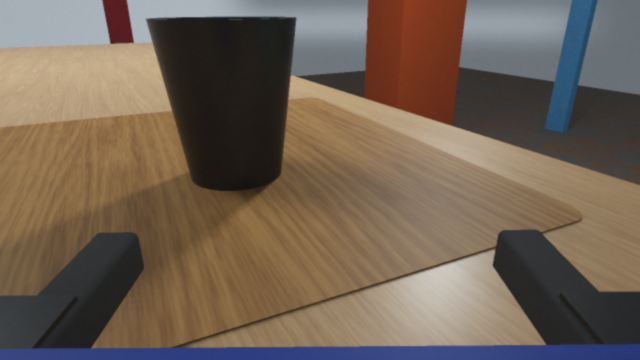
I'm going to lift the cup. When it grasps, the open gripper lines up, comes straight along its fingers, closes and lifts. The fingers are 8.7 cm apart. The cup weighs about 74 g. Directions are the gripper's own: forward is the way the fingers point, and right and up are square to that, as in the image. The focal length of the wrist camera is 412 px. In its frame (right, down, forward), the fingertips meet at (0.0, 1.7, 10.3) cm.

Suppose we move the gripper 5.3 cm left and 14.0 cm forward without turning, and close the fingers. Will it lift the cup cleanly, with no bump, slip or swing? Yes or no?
No

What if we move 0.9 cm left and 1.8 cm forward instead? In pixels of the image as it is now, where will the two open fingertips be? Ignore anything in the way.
(135, 215) and (436, 213)

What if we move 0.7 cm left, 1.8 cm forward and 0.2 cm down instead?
(144, 220) and (444, 218)

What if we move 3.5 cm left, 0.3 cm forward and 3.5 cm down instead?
(46, 348) and (348, 346)

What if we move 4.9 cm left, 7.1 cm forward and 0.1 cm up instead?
(90, 152) and (305, 151)

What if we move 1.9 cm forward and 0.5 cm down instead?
(171, 227) and (464, 226)

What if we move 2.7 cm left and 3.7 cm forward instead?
(107, 189) and (369, 187)
